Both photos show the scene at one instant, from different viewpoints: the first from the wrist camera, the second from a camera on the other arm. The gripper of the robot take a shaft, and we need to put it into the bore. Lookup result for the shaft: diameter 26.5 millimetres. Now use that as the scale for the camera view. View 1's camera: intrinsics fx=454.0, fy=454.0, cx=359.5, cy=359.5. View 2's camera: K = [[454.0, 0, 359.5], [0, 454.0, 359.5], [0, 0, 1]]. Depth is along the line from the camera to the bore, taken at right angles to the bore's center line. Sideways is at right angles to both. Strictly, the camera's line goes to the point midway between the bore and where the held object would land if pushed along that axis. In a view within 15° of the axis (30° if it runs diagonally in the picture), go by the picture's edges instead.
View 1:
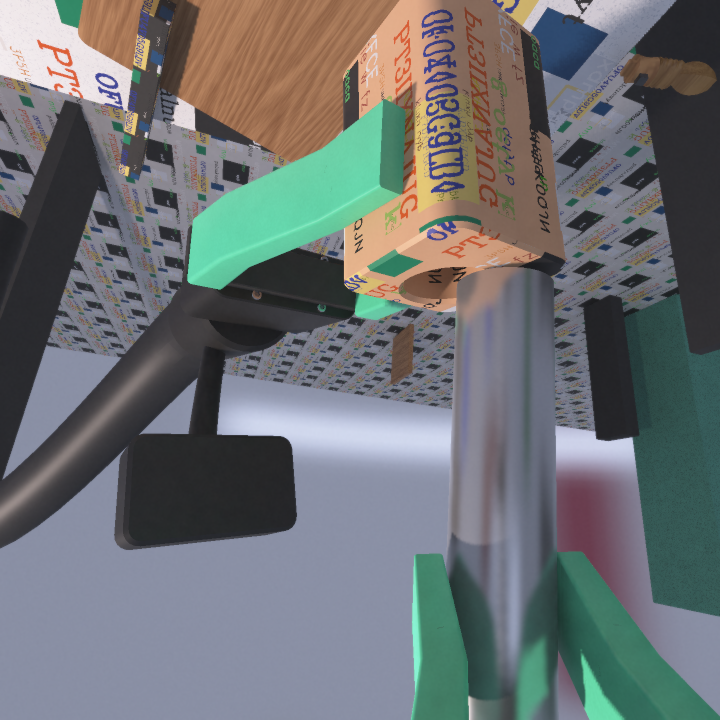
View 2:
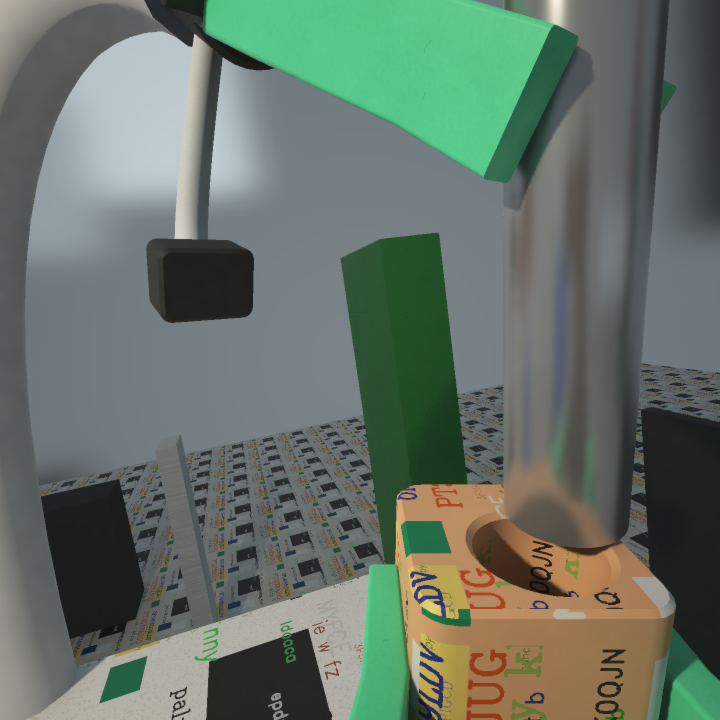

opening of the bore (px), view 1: (448, 287)
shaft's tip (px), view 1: (503, 286)
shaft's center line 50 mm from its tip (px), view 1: (501, 465)
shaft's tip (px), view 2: (563, 510)
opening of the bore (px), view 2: (538, 546)
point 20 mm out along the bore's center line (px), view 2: (546, 456)
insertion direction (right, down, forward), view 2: [0.00, 0.98, 0.20]
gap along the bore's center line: 1 mm
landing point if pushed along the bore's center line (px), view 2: (562, 516)
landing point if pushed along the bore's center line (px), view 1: (503, 281)
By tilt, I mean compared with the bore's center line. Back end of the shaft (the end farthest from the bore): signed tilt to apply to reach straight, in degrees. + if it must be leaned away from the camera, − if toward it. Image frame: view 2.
5°
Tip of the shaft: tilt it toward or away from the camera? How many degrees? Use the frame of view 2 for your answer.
Toward, 5°
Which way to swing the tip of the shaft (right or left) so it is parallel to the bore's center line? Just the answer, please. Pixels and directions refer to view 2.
left
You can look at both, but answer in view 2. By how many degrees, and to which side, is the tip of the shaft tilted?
3° to the right
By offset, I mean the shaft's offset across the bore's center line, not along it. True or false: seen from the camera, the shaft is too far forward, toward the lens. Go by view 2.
False
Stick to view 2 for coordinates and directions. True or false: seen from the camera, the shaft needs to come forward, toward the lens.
True
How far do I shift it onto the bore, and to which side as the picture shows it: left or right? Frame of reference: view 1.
15 mm to the left
